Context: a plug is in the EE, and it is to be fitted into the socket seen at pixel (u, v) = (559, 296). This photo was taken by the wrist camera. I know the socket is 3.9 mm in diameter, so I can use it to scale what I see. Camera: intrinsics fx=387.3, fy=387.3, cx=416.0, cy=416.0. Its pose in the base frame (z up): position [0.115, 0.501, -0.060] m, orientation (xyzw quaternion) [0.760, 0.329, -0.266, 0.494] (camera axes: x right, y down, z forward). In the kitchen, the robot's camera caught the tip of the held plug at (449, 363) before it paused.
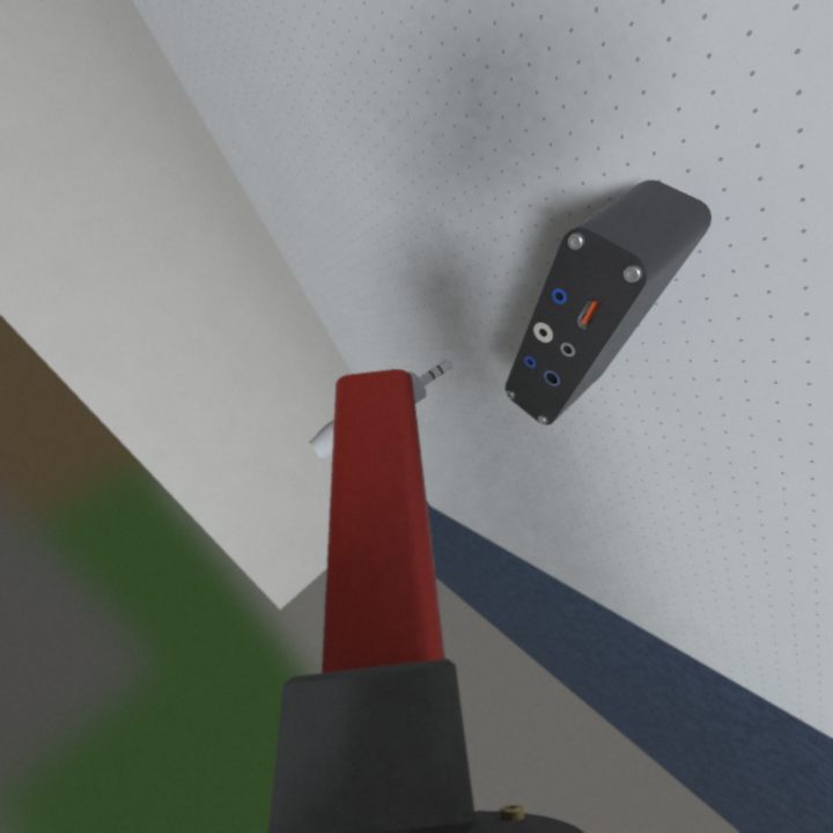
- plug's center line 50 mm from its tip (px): (322, 446)
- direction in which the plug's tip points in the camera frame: [0.78, -0.54, 0.31]
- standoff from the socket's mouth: 63 mm
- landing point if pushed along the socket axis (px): (560, 279)

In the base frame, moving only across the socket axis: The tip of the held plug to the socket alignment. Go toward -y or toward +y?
-y

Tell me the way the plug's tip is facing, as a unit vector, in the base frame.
[0.07, 0.06, -1.00]

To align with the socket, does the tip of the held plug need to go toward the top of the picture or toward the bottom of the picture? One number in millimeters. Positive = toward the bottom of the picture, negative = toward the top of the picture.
+5

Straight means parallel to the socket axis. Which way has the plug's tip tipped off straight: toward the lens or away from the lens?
Toward the lens, by 4°.

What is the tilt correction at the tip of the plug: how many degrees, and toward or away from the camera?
4° away from the camera

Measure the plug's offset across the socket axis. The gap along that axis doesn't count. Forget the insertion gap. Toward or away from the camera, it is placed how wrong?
Too much toward the camera

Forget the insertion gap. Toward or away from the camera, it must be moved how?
Away from the camera

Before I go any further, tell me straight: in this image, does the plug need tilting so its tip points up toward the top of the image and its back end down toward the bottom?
Yes

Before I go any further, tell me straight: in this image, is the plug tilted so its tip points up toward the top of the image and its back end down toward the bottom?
No

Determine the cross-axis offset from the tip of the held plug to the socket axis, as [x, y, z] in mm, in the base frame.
[4.3, -5.8, 0.0]
